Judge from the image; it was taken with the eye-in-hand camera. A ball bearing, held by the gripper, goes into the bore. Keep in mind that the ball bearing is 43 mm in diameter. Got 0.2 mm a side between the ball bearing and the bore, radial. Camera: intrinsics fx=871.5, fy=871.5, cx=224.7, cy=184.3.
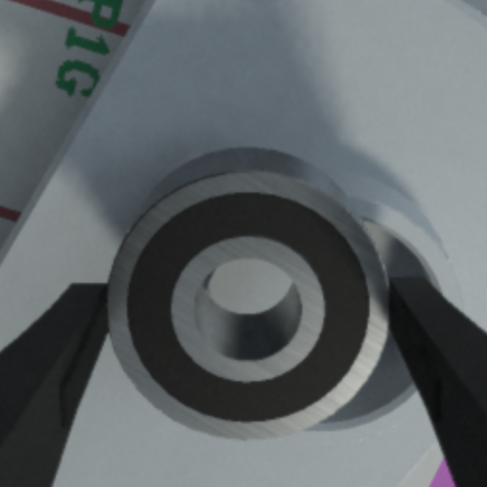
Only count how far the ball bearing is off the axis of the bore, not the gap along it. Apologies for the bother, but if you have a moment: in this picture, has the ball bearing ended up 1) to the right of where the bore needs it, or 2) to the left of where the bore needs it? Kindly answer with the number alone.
2
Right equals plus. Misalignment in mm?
-12.6 mm
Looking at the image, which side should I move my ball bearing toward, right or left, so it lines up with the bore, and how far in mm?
Right, 12.6 mm
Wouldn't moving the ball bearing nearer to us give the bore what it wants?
No
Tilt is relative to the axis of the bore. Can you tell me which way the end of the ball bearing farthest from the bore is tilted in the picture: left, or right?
Right
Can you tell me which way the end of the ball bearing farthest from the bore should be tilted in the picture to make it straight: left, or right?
Left
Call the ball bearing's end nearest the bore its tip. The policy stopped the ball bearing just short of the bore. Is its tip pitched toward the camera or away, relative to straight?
Its tip is pitched away from the camera.
